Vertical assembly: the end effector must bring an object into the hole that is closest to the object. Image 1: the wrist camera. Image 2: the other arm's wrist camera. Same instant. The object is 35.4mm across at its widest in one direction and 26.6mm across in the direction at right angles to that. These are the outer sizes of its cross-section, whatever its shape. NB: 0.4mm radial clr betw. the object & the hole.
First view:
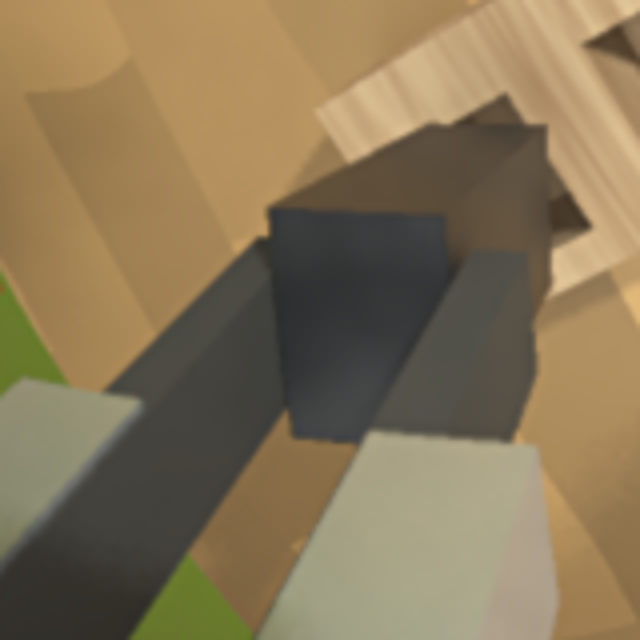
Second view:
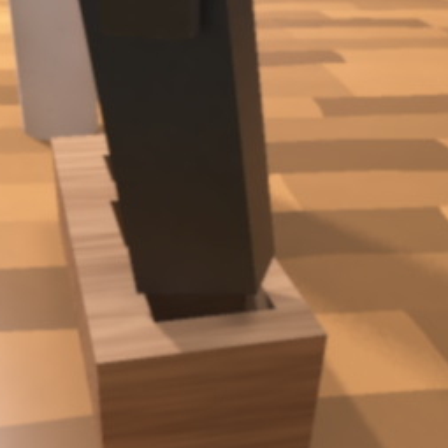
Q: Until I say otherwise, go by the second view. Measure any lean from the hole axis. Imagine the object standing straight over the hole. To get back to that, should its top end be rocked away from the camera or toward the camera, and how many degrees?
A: Toward the camera, 5 degrees.
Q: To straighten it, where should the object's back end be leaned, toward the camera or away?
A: It should be leaned toward the camera.
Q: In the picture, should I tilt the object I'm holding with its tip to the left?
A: Yes
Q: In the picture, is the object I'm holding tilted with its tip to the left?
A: No
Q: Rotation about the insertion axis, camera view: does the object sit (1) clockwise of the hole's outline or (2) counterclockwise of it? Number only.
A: 1
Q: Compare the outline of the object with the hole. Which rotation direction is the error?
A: Clockwise
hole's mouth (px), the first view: (500, 188)
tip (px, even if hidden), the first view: (490, 204)
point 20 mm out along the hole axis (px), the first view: (477, 225)
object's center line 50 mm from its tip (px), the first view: (428, 267)
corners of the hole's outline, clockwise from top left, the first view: (407, 148), (506, 91), (595, 228), (496, 279)
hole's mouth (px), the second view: (204, 291)
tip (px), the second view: (207, 274)
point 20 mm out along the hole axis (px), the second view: (206, 231)
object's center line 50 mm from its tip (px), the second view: (183, 101)
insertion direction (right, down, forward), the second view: [-0.01, 0.83, 0.56]
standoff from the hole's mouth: 6.5 mm
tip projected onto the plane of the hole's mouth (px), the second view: (207, 293)
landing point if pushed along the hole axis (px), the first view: (497, 193)
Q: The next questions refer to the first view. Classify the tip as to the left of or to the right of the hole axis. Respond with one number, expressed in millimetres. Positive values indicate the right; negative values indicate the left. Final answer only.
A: -0.8
